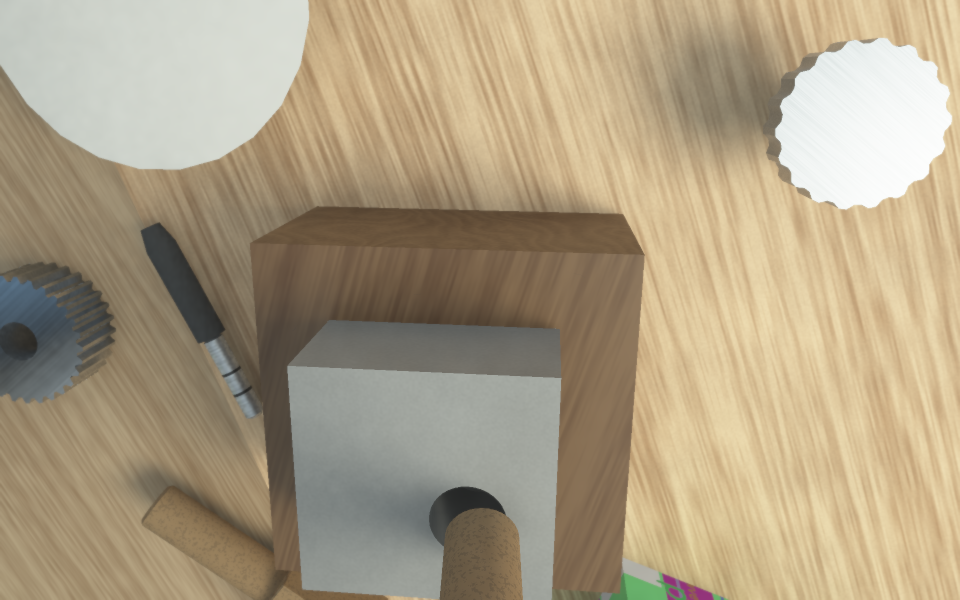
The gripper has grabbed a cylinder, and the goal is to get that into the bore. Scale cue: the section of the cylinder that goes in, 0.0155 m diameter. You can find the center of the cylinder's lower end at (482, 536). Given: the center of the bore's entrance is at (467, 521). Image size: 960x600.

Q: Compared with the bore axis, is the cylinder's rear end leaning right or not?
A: Yes
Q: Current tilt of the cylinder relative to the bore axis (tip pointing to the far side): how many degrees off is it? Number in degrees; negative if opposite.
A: -3
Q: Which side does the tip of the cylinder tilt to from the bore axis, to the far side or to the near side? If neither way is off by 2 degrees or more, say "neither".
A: Near side
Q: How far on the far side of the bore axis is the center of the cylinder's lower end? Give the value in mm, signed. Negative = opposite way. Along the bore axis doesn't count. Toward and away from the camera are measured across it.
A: +0.4
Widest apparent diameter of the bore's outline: 79 px
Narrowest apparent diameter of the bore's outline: 68 px
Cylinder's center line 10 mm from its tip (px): (481, 569)
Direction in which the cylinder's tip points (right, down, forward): [0.01, -0.35, 0.94]
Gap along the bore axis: 3.6 mm
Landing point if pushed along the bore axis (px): (483, 526)
